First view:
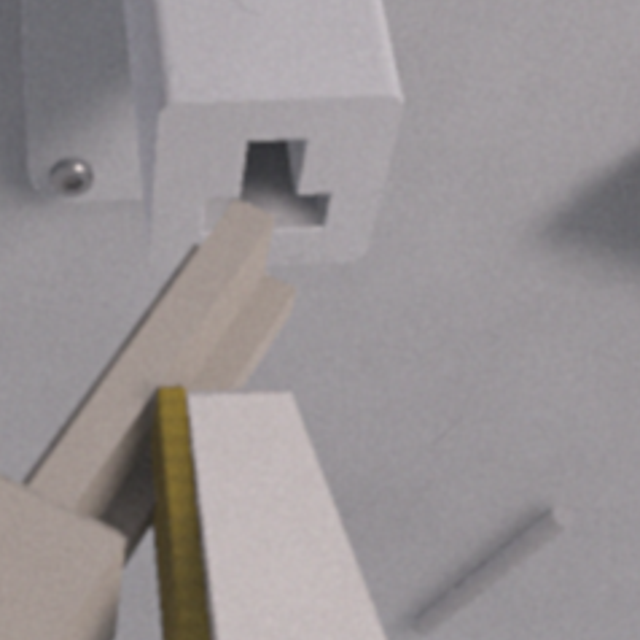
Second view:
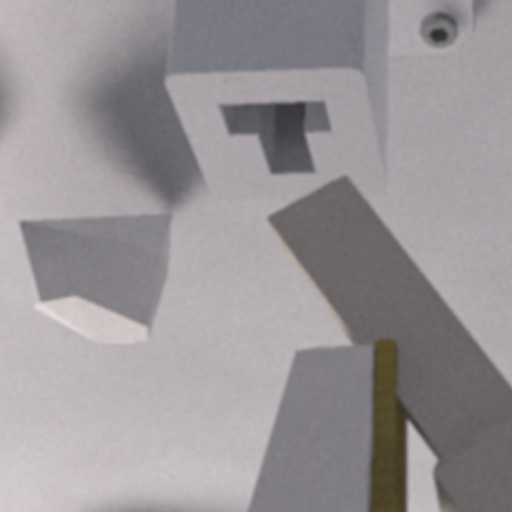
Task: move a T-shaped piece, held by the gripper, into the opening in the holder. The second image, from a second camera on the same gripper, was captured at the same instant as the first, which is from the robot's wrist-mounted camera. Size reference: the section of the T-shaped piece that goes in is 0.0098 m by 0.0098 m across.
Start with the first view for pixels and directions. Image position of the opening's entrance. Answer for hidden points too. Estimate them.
(269, 187)

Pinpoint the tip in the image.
(250, 245)

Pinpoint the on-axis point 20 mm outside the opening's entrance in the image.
(297, 371)

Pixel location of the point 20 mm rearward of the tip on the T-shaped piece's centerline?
(137, 409)

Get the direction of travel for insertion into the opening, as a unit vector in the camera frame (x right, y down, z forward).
[-0.05, -0.87, 0.48]

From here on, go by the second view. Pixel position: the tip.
(311, 219)

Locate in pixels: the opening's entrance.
(283, 139)

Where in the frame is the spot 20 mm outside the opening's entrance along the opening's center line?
(274, 292)

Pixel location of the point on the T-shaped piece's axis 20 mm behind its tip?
(411, 352)

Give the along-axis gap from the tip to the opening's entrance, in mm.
8.9

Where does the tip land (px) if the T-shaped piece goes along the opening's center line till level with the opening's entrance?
(314, 155)

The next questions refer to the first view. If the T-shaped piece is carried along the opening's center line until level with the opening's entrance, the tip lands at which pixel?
(239, 166)

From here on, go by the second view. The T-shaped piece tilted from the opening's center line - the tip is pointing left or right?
left

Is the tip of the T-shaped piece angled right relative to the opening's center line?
no

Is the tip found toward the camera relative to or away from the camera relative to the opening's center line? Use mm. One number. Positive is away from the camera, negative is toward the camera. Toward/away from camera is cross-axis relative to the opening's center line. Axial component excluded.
+2.0

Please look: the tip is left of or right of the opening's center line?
right

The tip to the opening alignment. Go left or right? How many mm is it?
3.4 mm left
